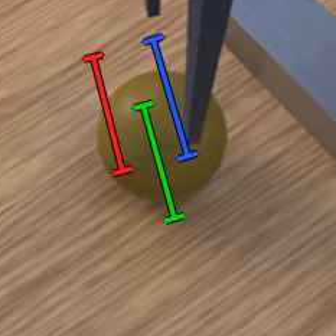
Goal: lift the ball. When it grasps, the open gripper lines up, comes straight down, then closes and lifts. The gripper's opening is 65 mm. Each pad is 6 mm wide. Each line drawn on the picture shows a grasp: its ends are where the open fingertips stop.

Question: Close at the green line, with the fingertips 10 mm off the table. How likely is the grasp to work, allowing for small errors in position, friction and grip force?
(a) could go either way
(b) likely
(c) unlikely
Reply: b
